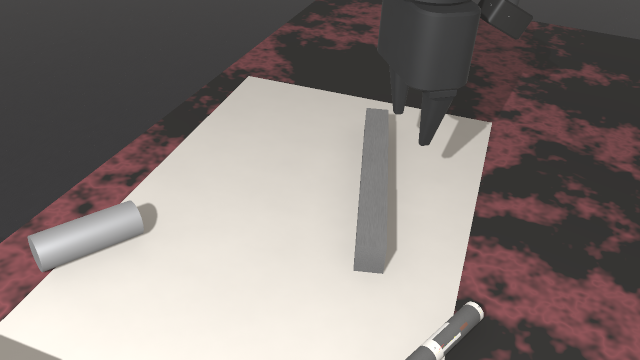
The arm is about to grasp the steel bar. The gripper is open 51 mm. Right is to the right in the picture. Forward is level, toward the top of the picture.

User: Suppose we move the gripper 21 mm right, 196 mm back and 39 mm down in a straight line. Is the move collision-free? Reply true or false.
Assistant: true
